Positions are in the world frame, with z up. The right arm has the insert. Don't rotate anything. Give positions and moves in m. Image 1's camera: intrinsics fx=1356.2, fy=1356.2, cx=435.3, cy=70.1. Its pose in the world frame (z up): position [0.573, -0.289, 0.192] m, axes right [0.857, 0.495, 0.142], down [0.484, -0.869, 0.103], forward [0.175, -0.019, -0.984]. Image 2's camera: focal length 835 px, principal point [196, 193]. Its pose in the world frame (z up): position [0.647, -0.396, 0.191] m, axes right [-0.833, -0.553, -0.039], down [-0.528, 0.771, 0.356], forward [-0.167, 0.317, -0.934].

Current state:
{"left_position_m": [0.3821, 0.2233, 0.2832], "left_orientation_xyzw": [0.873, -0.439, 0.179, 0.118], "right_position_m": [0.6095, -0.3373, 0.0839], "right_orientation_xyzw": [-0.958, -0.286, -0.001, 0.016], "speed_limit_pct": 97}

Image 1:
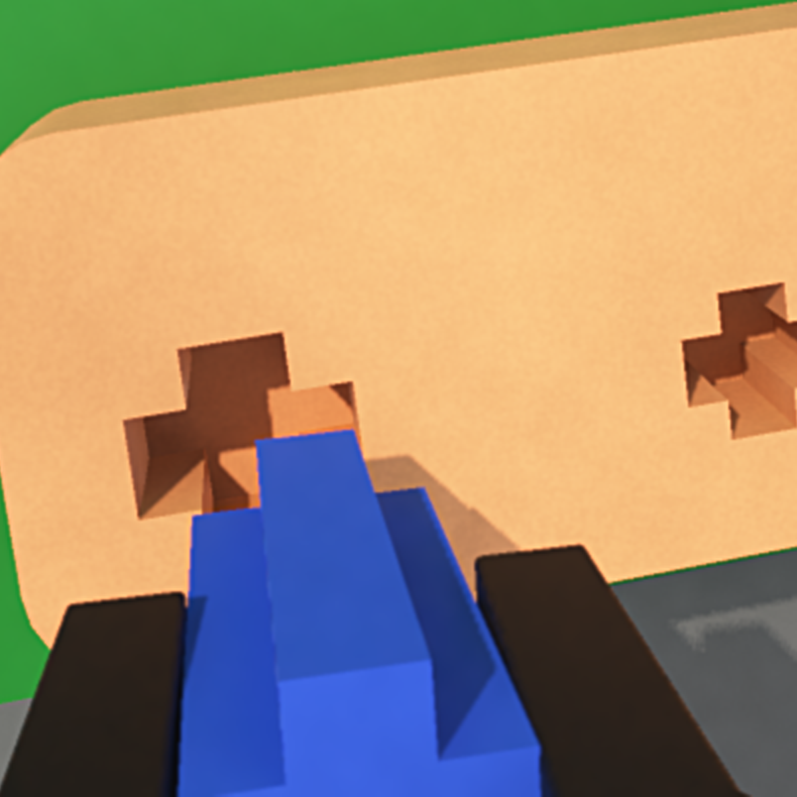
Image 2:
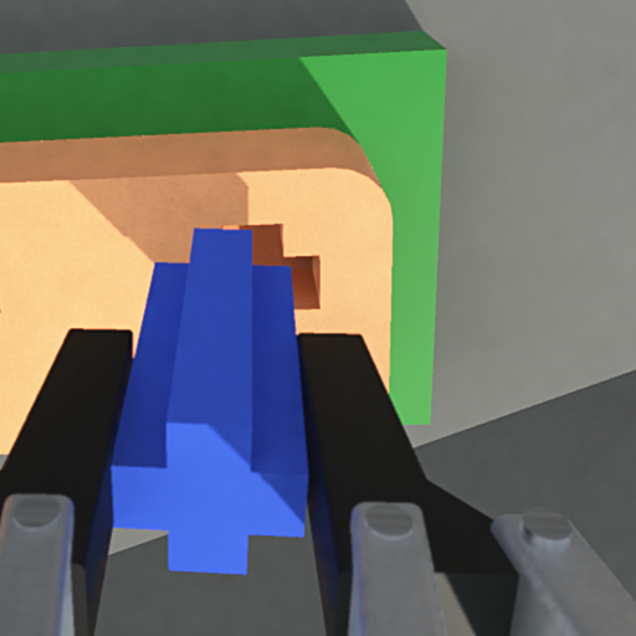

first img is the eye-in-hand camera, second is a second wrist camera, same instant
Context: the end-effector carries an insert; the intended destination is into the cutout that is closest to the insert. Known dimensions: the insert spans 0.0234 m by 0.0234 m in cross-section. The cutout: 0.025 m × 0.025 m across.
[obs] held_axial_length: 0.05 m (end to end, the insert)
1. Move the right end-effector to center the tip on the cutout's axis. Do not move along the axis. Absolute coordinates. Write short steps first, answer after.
Now at [0.6095, -0.3373, 0.0839]
Move by [-0.0084, 0.0015, 0.0000]
x: 0.6095 - 0.0084 = 0.6011
y: -0.3373 + 0.0015 = -0.3358
z: 0.0839 + 0.0000 = 0.0839
Final answer: [0.6011, -0.3358, 0.0839]

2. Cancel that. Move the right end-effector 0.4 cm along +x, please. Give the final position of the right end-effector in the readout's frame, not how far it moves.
[0.6135, -0.3373, 0.0839]
